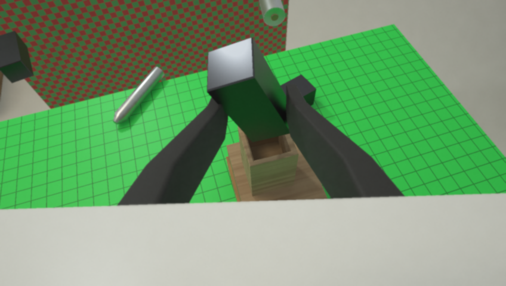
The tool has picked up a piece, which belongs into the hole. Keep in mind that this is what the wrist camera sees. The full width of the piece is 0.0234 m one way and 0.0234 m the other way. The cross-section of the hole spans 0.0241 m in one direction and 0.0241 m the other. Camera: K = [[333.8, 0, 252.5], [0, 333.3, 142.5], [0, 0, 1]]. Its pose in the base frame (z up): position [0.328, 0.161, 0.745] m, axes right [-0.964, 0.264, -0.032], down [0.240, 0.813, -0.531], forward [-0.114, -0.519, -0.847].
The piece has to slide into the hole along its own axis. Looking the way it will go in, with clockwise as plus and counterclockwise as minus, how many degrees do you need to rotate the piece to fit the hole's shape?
-14°
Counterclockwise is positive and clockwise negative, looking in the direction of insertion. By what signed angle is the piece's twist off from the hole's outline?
-14°
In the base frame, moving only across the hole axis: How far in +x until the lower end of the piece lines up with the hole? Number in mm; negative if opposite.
+2
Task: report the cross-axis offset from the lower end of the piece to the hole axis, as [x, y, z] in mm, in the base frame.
[1.9, -0.4, 0.0]
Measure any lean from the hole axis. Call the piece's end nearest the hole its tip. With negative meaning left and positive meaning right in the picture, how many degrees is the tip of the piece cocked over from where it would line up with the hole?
21°
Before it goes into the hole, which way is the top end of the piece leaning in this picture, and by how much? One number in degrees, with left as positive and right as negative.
21°
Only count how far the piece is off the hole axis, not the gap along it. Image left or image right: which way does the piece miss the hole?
Image right
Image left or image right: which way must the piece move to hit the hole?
Image left
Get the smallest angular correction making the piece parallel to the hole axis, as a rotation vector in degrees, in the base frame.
[-1, -21, 0]
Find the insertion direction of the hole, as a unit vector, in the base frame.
[0.00, 0.00, -1.00]
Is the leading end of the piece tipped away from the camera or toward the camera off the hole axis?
away
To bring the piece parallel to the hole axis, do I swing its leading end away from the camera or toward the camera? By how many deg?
toward, 6°
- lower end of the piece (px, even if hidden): [270, 120]
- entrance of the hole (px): [267, 139]
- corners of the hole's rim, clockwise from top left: [244, 129], [279, 120], [291, 150], [254, 160]
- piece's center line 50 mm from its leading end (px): [233, 69]
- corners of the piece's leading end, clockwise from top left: [252, 109], [287, 100], [290, 133], [254, 141]
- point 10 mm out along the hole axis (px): [267, 130]
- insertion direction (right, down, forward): [0.03, 0.53, 0.85]
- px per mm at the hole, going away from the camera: 1.3
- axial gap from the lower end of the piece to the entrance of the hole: 20 mm
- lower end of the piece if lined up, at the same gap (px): [267, 121]
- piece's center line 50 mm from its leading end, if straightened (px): [272, 57]
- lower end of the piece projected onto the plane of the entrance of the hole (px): [270, 139]
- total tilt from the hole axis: 21°
